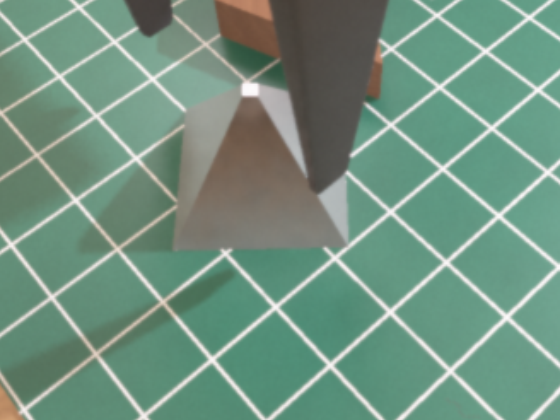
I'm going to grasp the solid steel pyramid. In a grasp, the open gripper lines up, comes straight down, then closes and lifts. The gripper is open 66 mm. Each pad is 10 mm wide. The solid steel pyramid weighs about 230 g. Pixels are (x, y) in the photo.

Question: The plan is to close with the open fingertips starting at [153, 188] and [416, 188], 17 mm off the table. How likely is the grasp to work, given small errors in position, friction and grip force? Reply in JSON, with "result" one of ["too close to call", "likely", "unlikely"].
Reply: {"result": "too close to call"}
